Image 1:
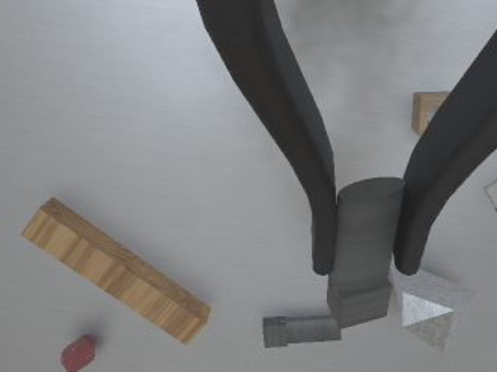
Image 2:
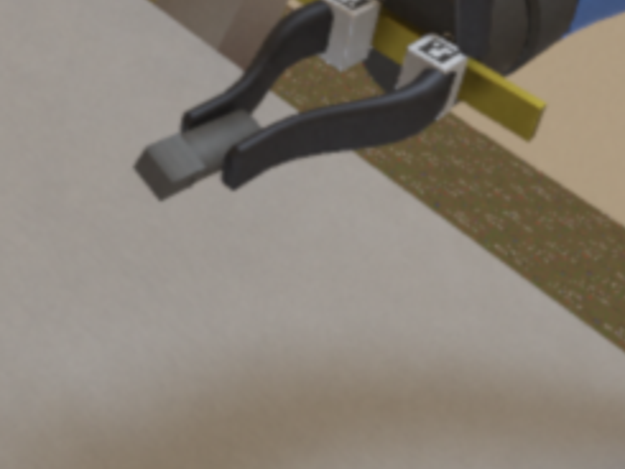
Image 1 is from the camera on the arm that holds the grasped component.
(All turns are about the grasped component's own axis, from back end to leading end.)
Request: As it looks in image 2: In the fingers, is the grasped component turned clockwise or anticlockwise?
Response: Clockwise
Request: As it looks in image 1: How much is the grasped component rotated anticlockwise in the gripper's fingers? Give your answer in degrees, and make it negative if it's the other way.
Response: +19
